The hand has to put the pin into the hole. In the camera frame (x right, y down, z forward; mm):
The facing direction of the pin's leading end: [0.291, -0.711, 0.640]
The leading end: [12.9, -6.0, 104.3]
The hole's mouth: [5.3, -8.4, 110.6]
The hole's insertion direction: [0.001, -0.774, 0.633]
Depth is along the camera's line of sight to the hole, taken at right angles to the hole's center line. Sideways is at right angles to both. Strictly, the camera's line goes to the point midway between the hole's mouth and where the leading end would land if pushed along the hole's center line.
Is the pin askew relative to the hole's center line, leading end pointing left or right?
right
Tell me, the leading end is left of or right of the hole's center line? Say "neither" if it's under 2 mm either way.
right
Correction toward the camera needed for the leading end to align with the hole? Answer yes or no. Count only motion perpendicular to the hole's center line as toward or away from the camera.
no
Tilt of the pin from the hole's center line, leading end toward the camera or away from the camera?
away
